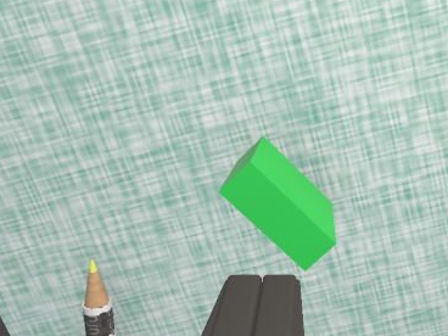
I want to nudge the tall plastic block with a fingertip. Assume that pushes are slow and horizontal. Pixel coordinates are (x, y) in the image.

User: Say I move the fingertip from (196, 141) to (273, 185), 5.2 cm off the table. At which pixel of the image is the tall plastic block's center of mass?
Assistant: (282, 198)

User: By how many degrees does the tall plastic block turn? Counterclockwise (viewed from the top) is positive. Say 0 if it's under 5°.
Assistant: -12
